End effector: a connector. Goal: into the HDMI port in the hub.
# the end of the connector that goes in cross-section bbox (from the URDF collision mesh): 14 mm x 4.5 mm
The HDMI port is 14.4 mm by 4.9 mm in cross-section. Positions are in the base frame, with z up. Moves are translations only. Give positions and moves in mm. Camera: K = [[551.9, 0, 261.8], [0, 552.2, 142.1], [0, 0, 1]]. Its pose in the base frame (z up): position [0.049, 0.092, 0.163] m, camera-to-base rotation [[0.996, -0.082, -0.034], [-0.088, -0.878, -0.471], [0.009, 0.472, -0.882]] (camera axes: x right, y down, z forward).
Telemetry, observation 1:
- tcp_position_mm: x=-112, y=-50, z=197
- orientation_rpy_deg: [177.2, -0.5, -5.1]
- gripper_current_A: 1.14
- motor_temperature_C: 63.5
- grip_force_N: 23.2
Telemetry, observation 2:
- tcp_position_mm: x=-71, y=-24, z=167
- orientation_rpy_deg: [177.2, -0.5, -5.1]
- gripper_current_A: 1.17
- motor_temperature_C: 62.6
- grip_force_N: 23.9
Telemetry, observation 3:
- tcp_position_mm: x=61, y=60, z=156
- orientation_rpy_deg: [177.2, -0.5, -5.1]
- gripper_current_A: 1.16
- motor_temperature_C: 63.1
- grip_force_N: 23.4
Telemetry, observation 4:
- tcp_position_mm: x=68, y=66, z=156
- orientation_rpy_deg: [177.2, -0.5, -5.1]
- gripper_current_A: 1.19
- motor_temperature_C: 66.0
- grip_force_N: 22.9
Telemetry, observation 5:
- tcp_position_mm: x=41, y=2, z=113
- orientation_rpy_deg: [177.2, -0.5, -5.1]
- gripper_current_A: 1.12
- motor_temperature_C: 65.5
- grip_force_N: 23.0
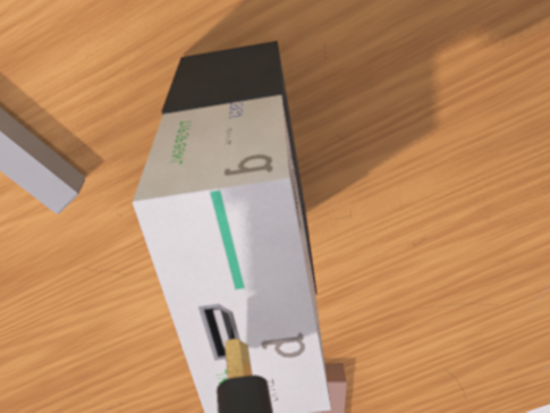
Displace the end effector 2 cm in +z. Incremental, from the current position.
x=0, y=0, z=20

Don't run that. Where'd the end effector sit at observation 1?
x=-112, y=-50, z=197

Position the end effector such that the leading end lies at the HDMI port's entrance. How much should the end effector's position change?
x=-3, y=1, z=-7
